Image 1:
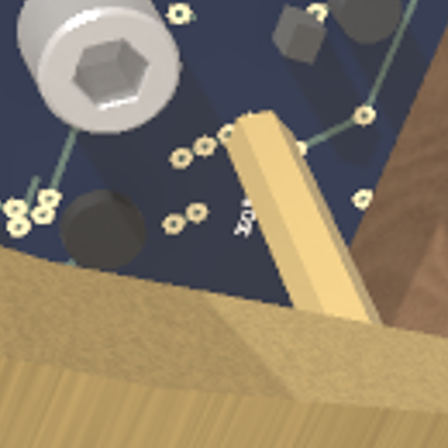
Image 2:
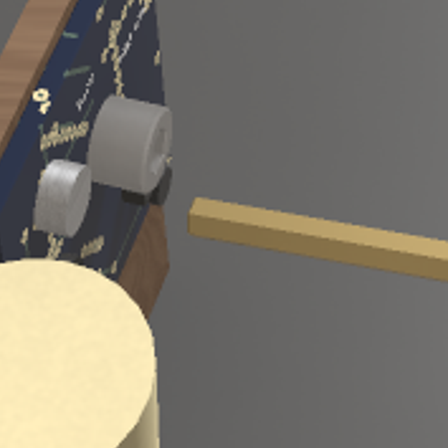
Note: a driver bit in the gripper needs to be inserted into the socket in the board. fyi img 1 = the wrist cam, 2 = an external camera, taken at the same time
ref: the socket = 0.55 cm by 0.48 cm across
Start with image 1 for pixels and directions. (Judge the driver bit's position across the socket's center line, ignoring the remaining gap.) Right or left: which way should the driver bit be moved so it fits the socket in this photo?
left
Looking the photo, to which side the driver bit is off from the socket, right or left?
Right
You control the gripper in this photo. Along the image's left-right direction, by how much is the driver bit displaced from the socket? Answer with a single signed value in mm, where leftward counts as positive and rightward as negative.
-7 mm
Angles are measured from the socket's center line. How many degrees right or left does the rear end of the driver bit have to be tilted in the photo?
4° right.
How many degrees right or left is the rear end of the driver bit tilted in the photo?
4° left.
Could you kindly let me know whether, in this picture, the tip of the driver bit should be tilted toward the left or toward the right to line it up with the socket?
The tip should be tilted toward the left.
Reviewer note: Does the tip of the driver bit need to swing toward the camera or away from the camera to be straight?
The tip needs to swing 3° toward the camera.
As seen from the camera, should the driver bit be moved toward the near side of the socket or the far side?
near
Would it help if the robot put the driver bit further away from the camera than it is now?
No
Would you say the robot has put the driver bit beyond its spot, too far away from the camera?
Yes
